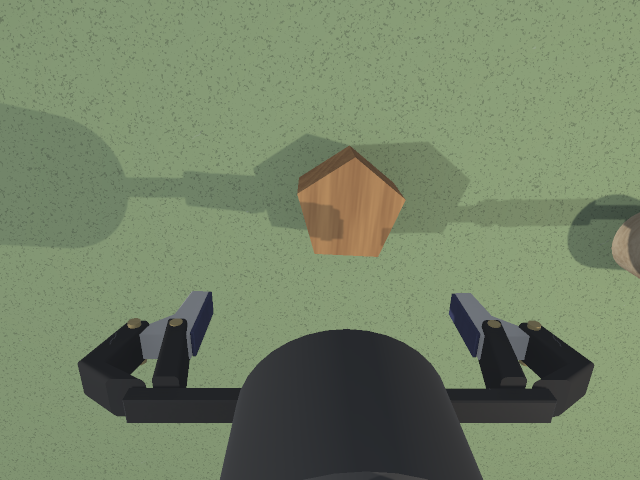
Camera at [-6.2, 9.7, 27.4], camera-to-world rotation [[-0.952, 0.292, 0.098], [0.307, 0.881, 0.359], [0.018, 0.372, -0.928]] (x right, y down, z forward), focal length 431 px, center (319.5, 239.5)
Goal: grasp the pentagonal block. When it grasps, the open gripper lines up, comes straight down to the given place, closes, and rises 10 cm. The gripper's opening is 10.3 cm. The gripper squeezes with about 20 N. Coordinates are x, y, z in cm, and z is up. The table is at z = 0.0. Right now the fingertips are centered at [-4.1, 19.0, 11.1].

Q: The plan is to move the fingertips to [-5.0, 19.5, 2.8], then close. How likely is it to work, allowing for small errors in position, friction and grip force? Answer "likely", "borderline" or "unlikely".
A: likely

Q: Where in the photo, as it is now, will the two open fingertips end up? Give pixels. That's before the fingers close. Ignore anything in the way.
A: [259, 235] and [426, 237]

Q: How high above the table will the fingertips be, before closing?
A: 2.8 cm

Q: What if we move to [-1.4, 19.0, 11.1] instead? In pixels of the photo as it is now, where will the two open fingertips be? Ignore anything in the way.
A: [155, 319] and [389, 320]

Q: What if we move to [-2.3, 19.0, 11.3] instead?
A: [174, 315] and [412, 316]
